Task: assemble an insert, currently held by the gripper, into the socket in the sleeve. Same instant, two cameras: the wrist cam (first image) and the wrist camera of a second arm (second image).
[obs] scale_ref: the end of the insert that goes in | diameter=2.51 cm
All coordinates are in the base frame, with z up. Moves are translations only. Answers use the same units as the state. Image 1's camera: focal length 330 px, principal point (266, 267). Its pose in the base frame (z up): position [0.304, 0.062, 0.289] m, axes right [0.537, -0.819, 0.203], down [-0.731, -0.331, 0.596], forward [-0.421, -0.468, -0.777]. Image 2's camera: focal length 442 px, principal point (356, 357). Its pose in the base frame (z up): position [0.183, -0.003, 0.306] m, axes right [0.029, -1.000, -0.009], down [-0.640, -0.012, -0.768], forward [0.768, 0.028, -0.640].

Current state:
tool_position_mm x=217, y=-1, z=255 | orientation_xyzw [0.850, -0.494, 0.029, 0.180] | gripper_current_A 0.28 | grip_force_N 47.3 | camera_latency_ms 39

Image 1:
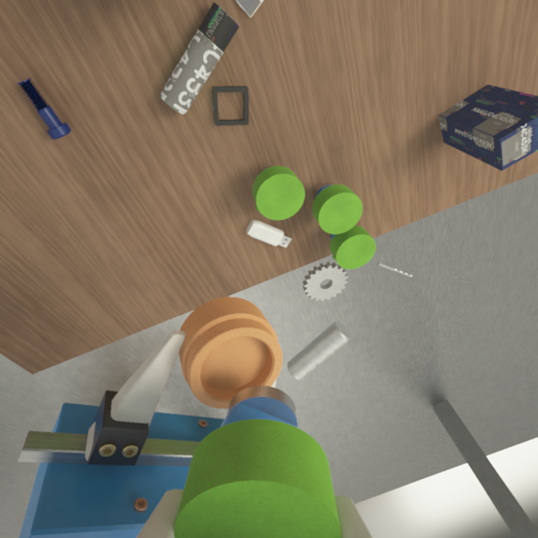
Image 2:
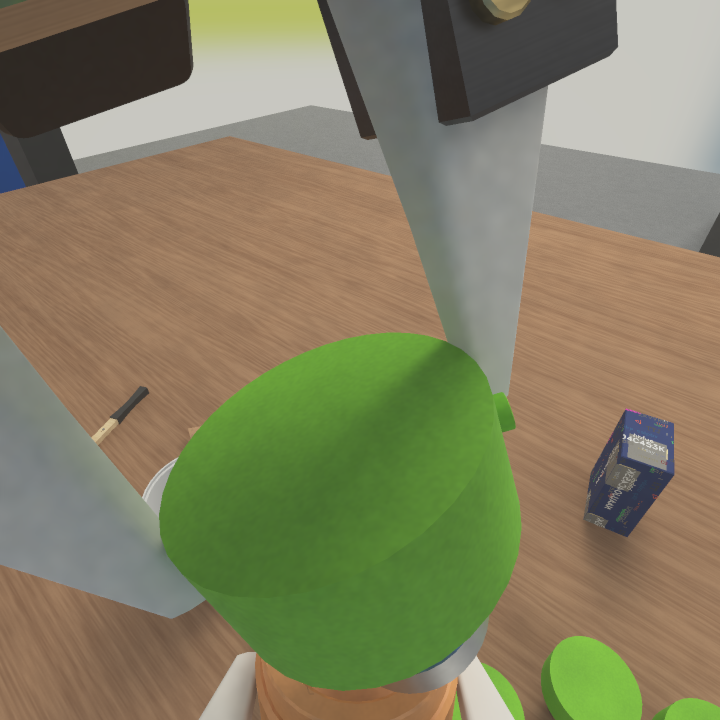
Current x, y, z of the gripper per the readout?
x=217, y=-1, z=255
